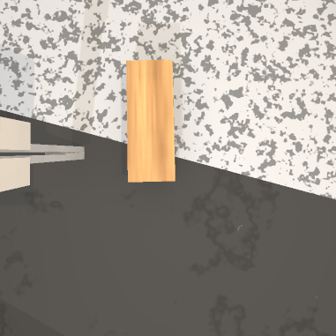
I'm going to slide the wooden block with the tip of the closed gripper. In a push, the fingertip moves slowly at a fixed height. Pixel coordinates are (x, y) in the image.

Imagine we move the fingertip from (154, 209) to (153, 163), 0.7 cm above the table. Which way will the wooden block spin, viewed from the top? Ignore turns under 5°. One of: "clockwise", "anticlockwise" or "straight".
straight
